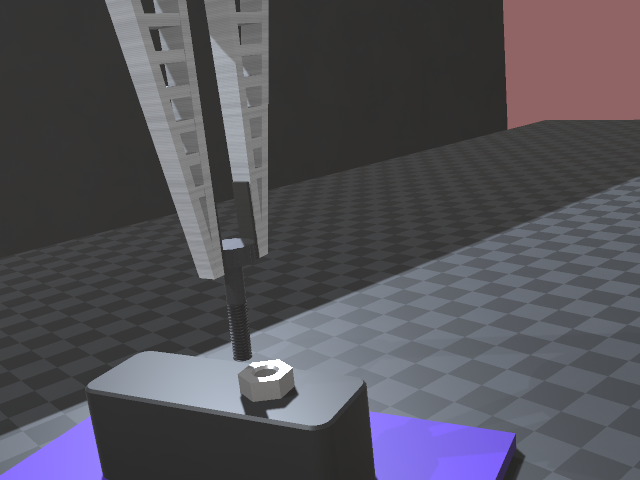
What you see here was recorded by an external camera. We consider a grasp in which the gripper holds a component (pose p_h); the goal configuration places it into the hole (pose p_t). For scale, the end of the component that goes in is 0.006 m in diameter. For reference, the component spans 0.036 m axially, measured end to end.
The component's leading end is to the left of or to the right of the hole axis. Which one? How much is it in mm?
left, 6.0 mm

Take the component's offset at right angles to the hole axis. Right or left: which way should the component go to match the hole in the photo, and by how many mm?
Right, 6.0 mm

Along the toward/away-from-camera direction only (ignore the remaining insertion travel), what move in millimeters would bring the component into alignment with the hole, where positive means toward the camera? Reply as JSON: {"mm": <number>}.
{"mm": 6.2}

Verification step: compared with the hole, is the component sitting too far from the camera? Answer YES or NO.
YES

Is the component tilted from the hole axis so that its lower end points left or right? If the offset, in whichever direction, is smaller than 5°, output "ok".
ok
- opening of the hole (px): [265, 370]
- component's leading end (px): [242, 357]
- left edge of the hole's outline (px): [254, 372]
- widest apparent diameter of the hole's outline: 22 px
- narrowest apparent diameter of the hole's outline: 9 px
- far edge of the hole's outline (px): [264, 366]
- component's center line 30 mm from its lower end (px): [232, 262]
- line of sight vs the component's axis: 68.2°
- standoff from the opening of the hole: 2.5 mm
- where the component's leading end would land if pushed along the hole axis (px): [243, 365]
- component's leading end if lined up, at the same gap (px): [264, 363]
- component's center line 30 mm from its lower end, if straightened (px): [229, 263]
